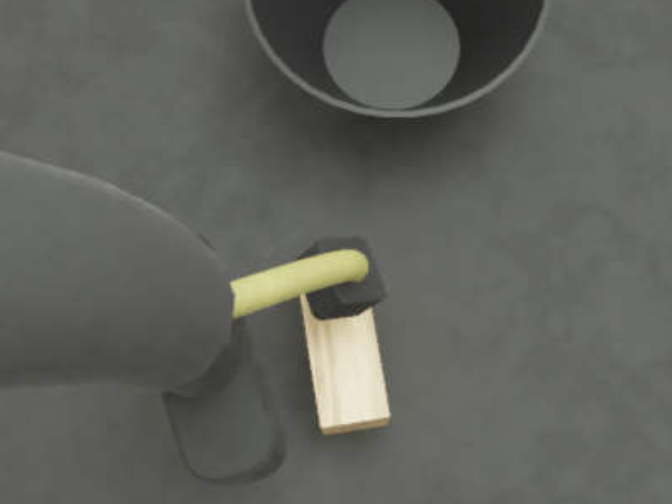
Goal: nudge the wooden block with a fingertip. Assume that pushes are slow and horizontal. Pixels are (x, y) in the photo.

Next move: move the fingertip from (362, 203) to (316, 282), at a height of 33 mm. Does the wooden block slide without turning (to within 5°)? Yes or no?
No
